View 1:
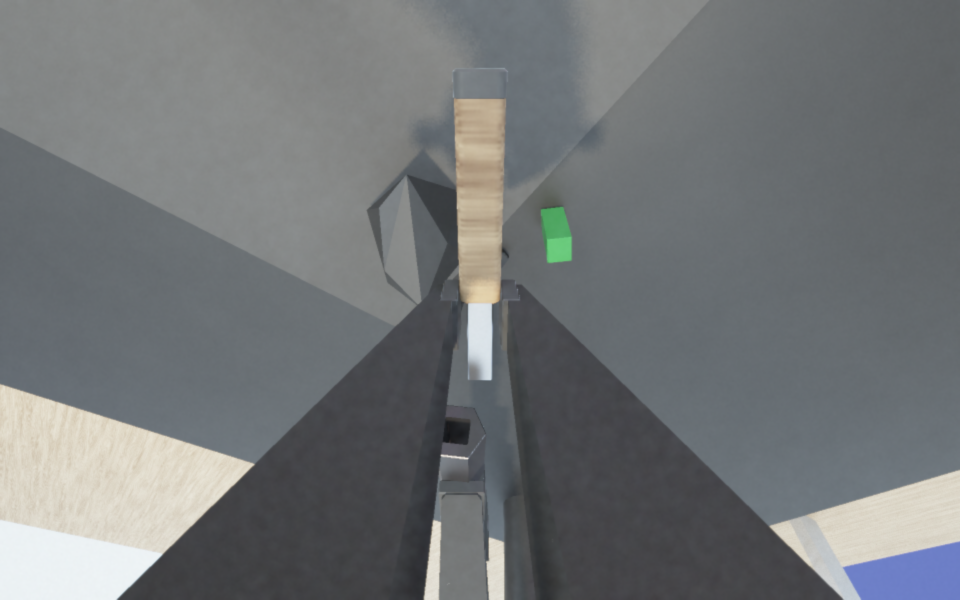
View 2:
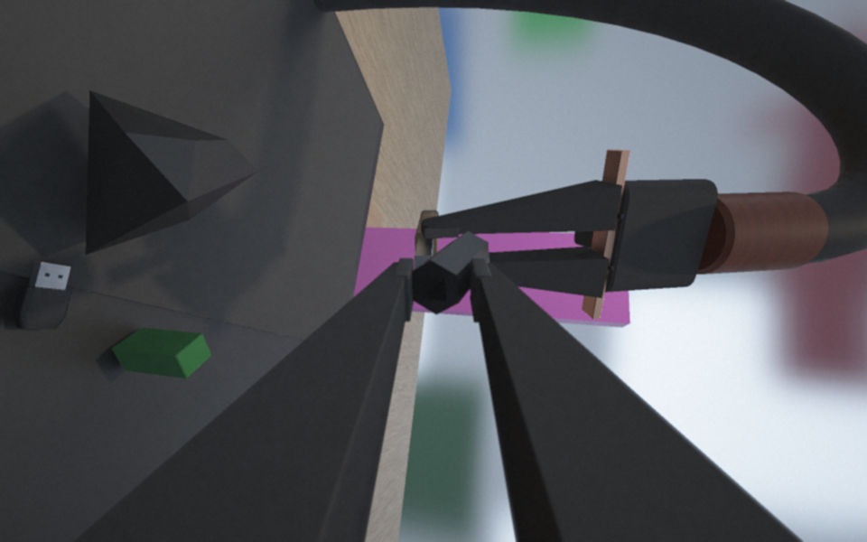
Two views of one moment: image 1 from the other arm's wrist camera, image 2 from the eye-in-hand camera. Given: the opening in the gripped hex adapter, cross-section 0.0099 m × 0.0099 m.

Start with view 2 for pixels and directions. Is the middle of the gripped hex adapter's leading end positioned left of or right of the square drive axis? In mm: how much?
Right, 24.2 mm

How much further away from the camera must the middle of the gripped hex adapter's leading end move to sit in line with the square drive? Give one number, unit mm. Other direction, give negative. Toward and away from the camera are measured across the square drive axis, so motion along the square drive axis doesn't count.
8.0

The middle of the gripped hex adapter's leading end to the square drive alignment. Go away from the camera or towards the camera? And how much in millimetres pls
Away, 8.0 mm

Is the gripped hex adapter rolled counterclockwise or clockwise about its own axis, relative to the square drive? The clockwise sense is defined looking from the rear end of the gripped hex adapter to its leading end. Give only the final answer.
Counterclockwise

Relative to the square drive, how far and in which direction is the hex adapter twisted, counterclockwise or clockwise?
It's twisted 6° counterclockwise.

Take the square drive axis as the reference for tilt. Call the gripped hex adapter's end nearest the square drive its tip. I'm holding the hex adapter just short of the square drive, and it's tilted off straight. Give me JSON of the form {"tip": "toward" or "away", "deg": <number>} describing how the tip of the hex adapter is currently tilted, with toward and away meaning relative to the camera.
{"tip": "away", "deg": 2}

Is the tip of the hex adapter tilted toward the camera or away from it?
away

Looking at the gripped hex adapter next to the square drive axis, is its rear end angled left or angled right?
Left

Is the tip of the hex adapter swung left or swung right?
It's swung right.
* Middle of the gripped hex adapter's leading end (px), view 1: (456, 430)
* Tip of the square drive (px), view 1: (480, 372)
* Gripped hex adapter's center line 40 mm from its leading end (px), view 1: (459, 463)
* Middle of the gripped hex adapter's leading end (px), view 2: (469, 253)
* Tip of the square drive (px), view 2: (423, 264)
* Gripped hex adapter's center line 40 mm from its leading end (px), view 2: (441, 279)
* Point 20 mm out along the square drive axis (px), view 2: (420, 278)
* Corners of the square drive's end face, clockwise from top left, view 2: (413, 255), (432, 255), (432, 272), (414, 272)
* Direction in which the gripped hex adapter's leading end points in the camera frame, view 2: [0.37, -0.31, 0.87]
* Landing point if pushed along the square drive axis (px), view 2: (468, 248)
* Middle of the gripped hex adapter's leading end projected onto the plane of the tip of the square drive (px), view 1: (455, 415)
